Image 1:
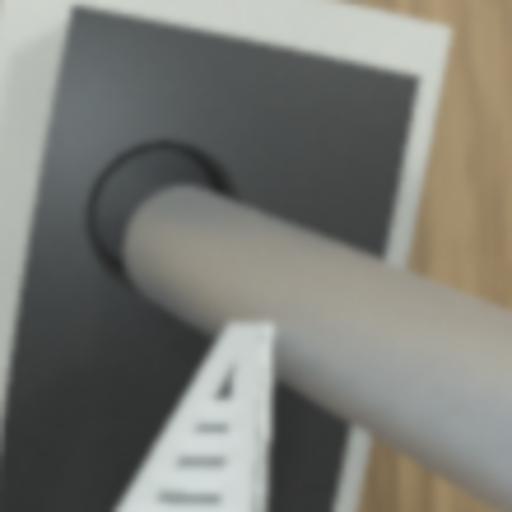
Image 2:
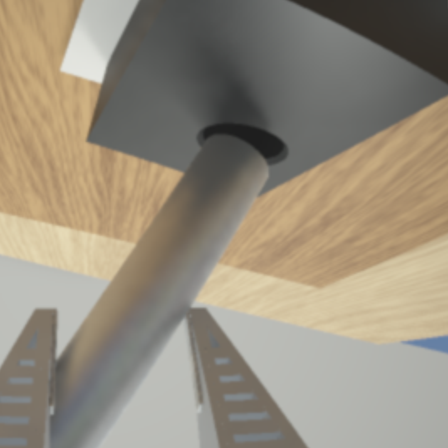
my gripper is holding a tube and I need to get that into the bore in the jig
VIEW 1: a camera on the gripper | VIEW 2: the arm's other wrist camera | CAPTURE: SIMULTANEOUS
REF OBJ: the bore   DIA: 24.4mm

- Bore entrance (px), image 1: (164, 219)
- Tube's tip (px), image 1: (179, 245)
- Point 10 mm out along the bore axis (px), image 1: (170, 224)
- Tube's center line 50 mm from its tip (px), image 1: (348, 330)
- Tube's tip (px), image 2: (236, 160)
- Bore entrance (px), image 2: (242, 146)
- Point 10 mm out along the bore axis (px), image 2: (237, 176)
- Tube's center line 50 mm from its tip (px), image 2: (144, 304)
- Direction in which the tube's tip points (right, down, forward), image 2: [0.55, -0.78, 0.28]
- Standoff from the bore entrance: 6.8 mm
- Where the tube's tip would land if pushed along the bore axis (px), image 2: (239, 139)
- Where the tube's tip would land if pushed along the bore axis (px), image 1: (175, 240)
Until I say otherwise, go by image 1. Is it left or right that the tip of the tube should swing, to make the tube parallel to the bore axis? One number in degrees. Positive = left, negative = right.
-20
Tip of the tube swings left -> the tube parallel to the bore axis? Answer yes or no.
No
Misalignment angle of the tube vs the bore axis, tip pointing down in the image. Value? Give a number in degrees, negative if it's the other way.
-7
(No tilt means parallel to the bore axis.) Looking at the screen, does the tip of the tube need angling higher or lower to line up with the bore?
Lower
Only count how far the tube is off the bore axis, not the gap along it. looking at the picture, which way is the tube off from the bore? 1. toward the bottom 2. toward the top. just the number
1
